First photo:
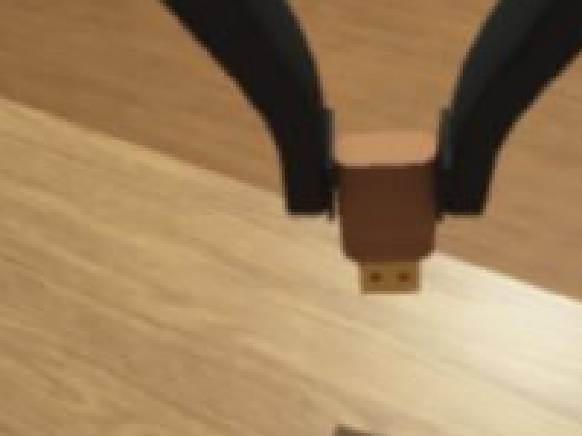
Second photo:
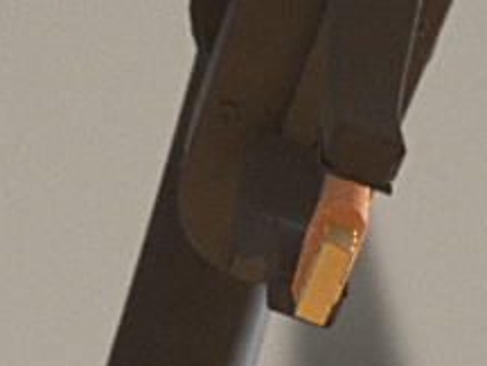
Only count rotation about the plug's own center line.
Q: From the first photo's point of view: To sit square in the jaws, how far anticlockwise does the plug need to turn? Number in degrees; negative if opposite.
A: +0.2
